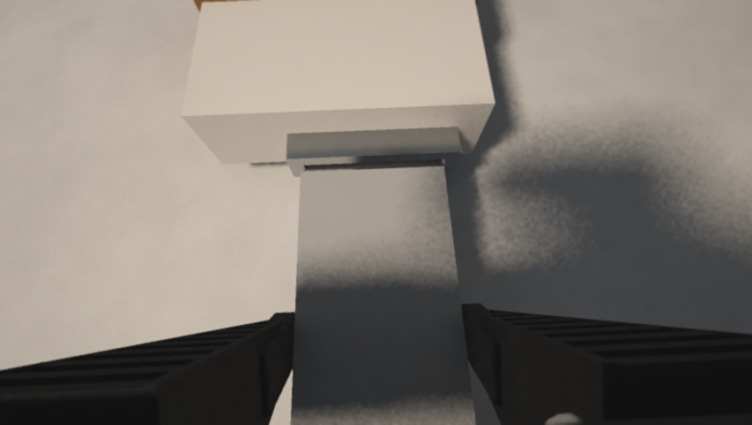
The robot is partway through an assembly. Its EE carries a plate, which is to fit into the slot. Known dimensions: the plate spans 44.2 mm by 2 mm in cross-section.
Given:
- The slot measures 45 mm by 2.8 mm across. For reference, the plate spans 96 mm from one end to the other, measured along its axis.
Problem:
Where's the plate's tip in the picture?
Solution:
(372, 170)

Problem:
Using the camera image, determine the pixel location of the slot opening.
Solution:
(374, 165)

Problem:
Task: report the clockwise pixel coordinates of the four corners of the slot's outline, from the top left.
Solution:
(303, 165), (444, 159), (443, 164), (305, 170)

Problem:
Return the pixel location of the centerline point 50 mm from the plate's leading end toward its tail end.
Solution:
(379, 340)

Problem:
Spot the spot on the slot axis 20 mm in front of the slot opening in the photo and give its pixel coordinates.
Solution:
(376, 223)

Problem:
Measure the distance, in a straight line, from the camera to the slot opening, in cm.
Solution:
11.5 cm

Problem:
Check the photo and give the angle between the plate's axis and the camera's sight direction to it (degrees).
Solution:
62°

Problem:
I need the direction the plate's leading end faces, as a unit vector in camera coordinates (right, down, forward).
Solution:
[-0.04, -0.93, 0.36]

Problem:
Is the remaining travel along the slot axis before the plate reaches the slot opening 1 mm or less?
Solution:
No

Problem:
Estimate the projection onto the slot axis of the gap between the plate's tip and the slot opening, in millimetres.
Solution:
3 mm

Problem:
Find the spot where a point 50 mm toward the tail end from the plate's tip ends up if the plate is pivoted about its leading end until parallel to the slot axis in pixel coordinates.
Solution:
(379, 340)

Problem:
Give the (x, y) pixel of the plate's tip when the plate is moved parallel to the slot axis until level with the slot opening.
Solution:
(371, 160)

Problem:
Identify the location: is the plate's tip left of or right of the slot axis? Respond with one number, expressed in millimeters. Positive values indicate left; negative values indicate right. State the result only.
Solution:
+1

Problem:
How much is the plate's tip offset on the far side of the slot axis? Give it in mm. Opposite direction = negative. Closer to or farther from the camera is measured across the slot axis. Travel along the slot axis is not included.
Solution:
-3

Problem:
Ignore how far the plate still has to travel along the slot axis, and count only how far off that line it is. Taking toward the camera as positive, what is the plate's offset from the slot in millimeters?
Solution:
3 mm
